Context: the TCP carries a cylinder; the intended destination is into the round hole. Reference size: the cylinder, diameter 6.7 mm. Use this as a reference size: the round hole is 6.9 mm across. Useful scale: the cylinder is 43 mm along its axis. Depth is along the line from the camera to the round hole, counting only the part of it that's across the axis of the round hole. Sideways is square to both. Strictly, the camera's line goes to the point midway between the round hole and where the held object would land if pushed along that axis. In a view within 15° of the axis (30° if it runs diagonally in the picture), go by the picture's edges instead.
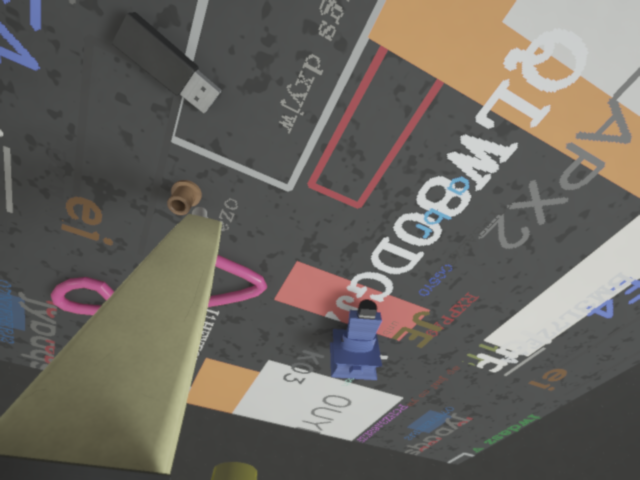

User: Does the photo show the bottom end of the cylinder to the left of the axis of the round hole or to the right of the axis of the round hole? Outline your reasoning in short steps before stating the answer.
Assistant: Leading end at (199,212), round hole at (178,206)
Gap along the axis ≈ 5.0 mm
Pushed straight in, it lands at (202,207)
Its miss has a component of 21.6 px to the right
Scale that way ≈ 2.17 px/mm
Offset = 21.6 / 2.17 = 10.0 mm
Final answer: Right

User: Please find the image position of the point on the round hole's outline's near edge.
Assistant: (181,201)

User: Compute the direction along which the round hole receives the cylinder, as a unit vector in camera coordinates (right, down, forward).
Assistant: [0.00, -0.58, 0.81]

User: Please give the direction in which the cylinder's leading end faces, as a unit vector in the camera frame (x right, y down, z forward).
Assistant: [-0.31, -0.34, 0.89]

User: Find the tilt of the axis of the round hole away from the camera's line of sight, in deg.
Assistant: 38°
